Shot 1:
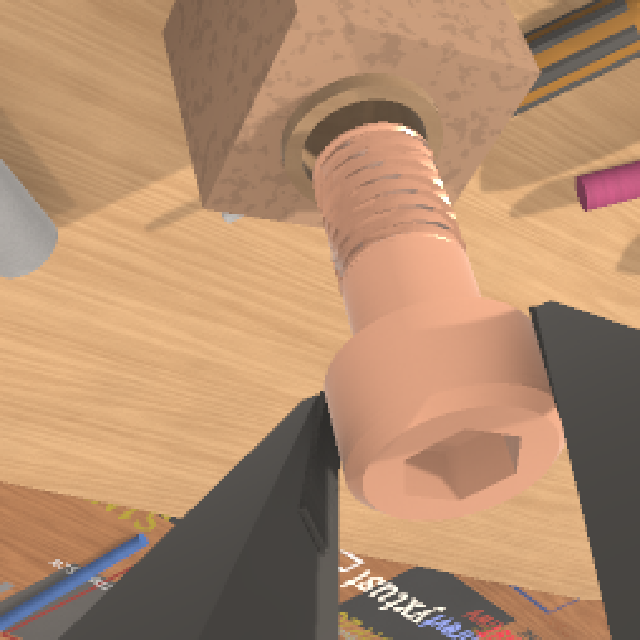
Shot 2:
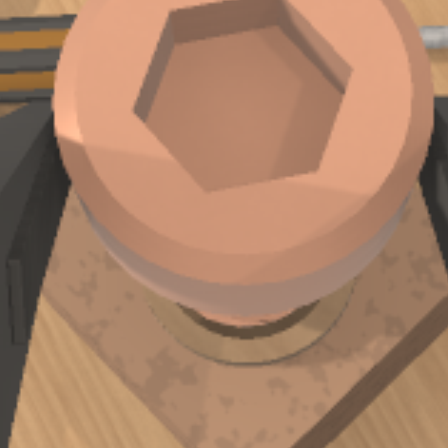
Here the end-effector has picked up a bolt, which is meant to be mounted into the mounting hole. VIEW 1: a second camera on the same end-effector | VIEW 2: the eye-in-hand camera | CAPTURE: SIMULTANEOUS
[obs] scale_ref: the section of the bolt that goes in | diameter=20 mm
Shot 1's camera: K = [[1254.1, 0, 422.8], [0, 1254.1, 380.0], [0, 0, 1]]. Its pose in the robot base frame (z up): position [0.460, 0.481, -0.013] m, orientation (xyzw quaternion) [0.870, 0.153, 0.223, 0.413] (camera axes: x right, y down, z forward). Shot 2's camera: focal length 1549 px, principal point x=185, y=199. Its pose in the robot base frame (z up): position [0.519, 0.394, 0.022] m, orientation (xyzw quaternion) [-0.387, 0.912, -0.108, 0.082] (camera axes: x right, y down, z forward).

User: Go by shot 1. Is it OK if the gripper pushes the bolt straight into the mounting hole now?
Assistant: Yes. It's lined up and straight, so slide it straight in.
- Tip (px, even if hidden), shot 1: x=371, y=166
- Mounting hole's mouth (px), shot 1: x=364, y=149
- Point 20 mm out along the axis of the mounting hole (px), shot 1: x=396, y=240
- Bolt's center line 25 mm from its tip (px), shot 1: x=407, y=284
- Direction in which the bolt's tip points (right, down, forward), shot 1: [-0.23, -0.79, 0.57]
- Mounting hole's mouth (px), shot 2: x=247, y=253
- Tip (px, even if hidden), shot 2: x=244, y=245
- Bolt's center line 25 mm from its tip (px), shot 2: x=243, y=191
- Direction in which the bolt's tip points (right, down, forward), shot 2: [0.04, 0.25, 0.97]
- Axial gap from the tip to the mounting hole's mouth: 4.1 mm
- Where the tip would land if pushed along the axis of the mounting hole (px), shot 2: x=245, y=253
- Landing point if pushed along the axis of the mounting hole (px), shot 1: x=365, y=149
